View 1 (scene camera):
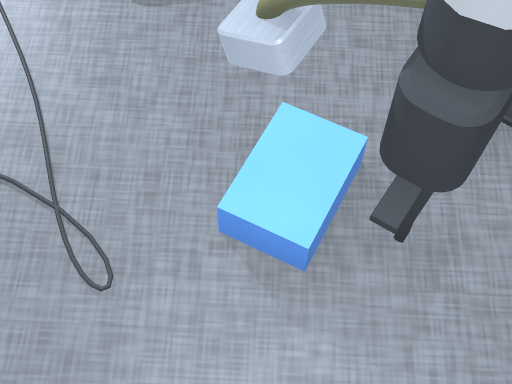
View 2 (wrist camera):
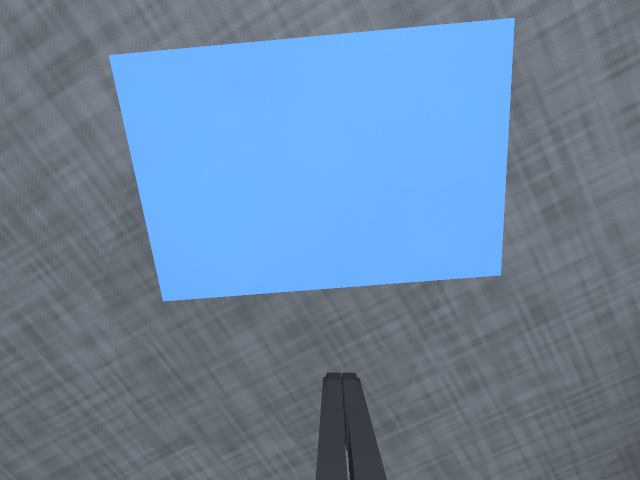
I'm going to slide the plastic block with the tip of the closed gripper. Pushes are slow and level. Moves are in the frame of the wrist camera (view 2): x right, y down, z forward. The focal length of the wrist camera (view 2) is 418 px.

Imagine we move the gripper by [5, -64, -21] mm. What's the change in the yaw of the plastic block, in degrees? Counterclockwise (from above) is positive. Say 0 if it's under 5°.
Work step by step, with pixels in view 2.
The push goes from [340, 379] to [360, 200].
In view 2, it goes mostly up.
The center of mass is at [320, 165].
The push's line passes right of the center of mass.
Pushing up, right of the center of mass, turns it counterclockwise.
Answer: 9
